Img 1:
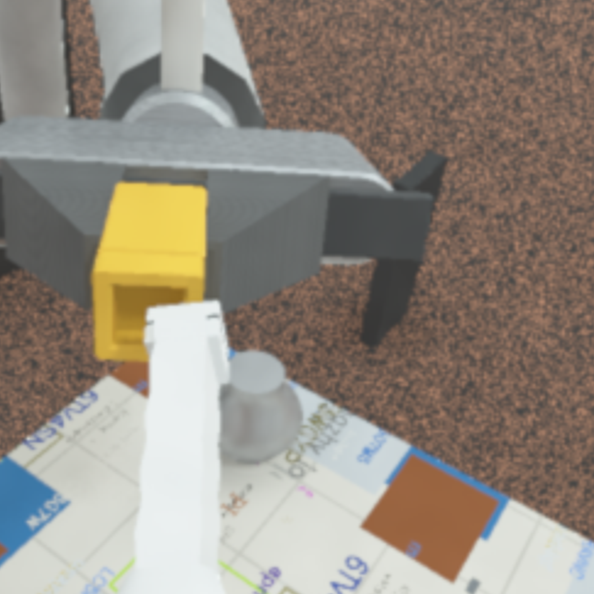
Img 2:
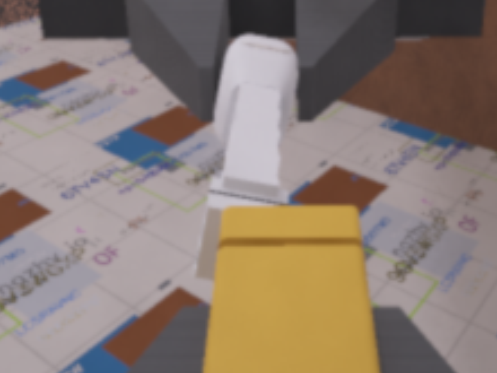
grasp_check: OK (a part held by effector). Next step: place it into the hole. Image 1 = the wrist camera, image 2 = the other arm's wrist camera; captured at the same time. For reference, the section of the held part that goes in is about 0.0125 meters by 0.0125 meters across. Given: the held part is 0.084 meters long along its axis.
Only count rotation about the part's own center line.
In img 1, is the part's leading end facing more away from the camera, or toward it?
Away
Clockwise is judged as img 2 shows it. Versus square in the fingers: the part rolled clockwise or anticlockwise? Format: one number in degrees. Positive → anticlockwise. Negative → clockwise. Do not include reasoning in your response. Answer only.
-12
